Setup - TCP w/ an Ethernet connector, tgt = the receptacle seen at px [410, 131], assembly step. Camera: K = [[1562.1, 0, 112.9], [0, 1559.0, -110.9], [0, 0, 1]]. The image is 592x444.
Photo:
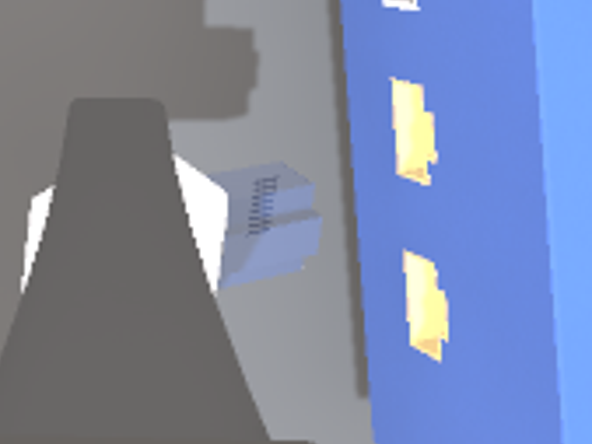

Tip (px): x=292, y=215
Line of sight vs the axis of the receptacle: 62 deg
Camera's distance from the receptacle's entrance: 21.2 cm
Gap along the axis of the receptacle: 21 mm
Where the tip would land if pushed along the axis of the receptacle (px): x=442, y=190

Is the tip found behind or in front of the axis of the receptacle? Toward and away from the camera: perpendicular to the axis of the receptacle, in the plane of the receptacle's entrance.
In front

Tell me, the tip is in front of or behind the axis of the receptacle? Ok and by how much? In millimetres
In front, 5 mm

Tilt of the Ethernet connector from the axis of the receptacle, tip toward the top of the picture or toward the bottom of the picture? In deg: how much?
Up, 1 deg

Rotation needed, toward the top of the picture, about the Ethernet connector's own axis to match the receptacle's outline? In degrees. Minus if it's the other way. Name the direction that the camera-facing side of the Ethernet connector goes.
17

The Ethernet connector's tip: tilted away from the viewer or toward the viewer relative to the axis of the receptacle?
Away

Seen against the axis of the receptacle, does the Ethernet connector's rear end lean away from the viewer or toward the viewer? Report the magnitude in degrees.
Toward, 14 deg
